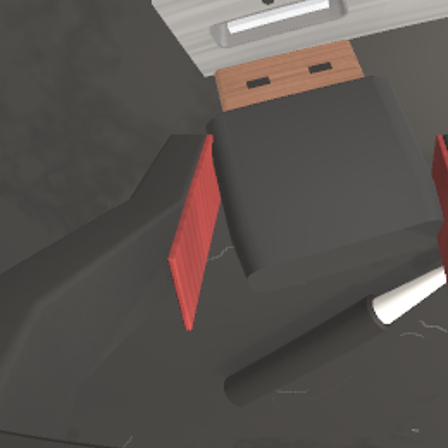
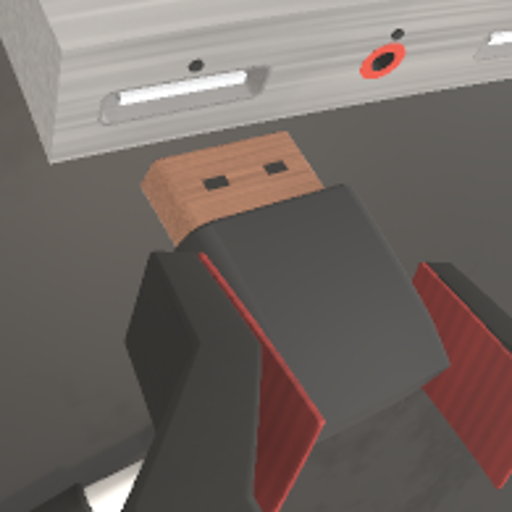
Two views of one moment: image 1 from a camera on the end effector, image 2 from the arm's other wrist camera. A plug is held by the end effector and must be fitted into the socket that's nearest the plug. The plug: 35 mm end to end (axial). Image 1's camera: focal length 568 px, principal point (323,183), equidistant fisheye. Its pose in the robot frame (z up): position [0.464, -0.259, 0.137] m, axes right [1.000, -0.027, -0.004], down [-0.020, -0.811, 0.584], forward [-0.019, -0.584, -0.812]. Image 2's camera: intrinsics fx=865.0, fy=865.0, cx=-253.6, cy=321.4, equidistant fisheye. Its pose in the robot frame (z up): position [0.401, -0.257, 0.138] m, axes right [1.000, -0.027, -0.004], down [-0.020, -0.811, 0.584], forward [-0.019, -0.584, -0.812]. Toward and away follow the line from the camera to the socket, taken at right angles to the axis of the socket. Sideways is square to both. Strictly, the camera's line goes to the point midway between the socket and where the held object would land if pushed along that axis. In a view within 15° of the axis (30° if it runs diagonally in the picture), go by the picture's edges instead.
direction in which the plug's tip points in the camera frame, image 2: [-0.28, -0.85, 0.45]
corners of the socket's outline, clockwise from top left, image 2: (105,95), (270,65), (258,95), (100,124)
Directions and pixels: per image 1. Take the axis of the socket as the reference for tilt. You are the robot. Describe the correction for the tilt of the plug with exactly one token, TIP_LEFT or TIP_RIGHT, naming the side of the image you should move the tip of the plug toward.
TIP_RIGHT
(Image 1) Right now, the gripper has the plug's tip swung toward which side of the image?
Left
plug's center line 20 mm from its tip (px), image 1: (316,164)
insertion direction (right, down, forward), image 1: [-0.13, -0.89, 0.43]
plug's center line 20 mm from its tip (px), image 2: (301,296)
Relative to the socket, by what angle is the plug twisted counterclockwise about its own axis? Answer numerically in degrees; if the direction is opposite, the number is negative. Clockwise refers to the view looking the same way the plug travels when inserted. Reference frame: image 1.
-13
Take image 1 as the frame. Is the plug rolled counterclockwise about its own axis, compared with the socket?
no
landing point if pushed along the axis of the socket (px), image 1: (278,20)
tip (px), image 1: (283,63)
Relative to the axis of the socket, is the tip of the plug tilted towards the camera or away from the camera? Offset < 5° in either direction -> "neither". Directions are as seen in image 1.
neither
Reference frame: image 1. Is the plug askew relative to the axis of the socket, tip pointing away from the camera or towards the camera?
away
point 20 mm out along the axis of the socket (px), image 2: (248,230)
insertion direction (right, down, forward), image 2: [-0.13, -0.89, 0.43]
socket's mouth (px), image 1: (278,20)
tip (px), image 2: (216,156)
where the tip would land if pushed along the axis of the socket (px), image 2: (186,94)
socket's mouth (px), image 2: (186,94)
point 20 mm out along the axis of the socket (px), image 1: (289,115)
